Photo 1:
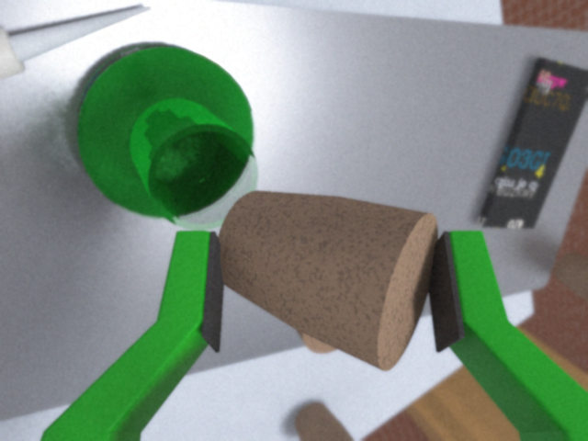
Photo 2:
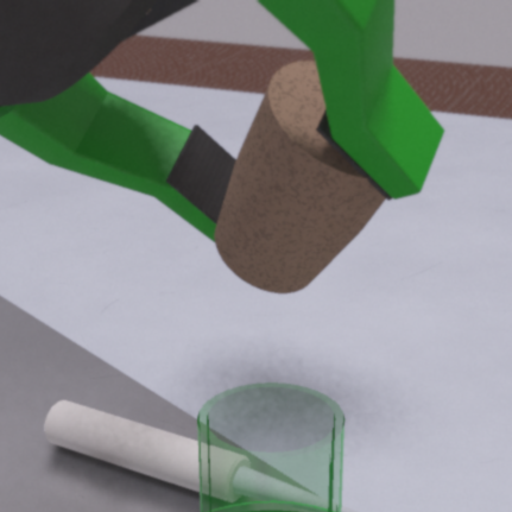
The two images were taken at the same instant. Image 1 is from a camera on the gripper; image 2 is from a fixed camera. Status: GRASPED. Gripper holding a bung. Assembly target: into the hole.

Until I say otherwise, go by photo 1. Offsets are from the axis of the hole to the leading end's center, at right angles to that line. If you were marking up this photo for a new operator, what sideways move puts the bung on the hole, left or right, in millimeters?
Right, 1.0 mm
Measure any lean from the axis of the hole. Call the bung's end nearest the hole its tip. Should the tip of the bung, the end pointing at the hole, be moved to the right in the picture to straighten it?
Yes
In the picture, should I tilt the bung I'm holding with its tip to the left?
No
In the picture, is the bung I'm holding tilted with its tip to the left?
Yes
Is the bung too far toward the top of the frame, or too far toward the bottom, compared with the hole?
Too far toward the bottom
